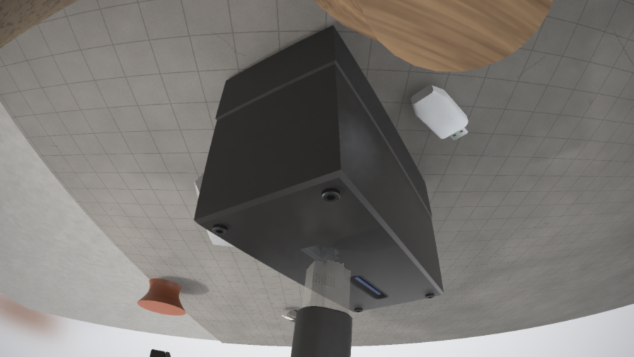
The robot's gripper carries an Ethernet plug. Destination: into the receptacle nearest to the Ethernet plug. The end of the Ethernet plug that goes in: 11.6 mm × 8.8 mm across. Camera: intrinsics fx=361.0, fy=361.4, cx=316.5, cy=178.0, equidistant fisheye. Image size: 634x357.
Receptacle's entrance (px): (320, 254)
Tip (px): (328, 269)
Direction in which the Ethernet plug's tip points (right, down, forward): [0.09, -0.73, 0.68]
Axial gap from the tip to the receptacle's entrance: 6 mm
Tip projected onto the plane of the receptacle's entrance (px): (328, 252)
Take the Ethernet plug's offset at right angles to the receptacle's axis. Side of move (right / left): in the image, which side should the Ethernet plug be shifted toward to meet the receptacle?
Left
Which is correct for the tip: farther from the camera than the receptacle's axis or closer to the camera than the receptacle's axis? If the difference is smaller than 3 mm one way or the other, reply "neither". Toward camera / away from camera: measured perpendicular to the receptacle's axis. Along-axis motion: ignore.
neither
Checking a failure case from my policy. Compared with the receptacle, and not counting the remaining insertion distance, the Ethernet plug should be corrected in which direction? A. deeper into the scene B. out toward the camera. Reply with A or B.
A
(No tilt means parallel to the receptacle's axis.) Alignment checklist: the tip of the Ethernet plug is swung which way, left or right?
right
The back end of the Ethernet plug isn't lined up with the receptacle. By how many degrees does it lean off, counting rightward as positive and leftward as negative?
-5°
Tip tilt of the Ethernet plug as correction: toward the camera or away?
As correction, the tip should be tilted 7° toward the camera.
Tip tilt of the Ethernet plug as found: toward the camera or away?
As found, the tip is tilted 7° away from the camera.
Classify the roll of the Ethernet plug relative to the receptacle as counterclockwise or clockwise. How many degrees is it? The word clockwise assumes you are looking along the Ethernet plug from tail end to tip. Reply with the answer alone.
Counterclockwise, 38°
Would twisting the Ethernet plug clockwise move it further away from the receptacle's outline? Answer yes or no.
No
